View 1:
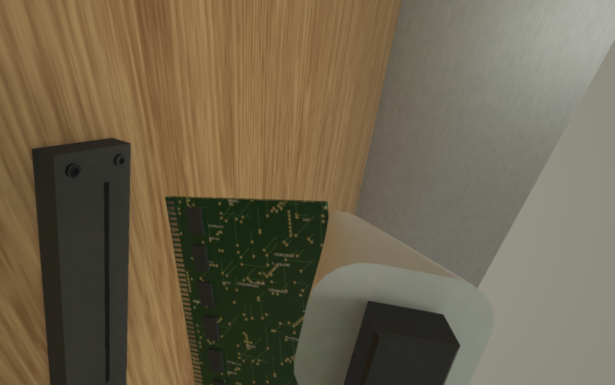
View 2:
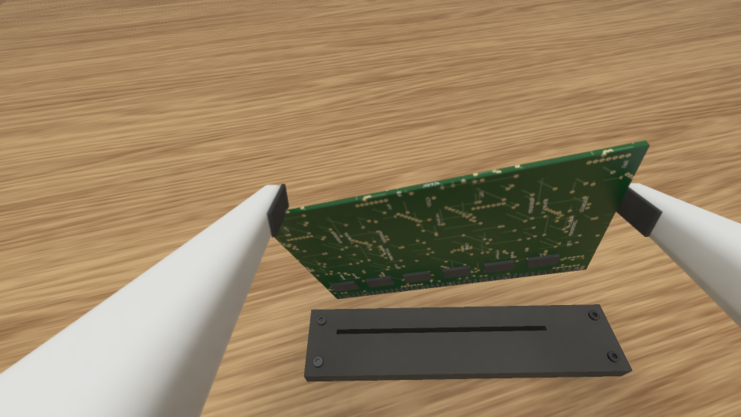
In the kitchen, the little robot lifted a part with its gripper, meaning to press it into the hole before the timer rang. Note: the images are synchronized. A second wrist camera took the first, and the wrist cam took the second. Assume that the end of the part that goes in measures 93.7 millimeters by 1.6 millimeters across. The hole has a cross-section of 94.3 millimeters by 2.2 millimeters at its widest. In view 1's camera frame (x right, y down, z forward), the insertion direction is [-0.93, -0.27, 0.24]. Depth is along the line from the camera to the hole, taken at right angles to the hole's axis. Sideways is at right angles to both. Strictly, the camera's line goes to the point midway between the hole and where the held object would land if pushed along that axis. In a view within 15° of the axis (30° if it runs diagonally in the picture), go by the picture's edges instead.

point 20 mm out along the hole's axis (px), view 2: (448, 311)
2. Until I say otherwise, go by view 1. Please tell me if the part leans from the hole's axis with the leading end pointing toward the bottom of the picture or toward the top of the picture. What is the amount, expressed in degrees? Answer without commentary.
down, 8 degrees
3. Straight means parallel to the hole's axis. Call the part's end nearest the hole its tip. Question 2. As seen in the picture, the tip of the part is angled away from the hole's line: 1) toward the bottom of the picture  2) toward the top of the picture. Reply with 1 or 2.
1
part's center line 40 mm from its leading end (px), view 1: (276, 331)
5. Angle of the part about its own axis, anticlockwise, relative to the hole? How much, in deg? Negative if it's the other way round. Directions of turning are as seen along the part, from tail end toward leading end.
-1
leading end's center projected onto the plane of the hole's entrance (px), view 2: (438, 317)
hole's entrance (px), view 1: (107, 293)
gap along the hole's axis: 32.3 mm
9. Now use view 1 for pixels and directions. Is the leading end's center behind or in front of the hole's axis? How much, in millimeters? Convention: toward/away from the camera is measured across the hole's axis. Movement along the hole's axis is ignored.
behind, 3.8 mm
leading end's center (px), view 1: (185, 313)
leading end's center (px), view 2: (450, 284)
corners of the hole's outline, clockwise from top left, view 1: (103, 187), (109, 186), (109, 377), (105, 380)
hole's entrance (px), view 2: (441, 329)
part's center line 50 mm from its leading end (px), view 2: (432, 210)
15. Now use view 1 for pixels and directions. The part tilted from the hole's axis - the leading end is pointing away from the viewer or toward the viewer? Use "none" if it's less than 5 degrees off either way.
away
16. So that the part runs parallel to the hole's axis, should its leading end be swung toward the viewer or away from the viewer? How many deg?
toward, 14 degrees
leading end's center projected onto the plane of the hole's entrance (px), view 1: (118, 285)
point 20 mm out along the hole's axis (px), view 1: (148, 311)
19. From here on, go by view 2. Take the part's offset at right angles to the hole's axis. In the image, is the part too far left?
Yes
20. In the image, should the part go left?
No
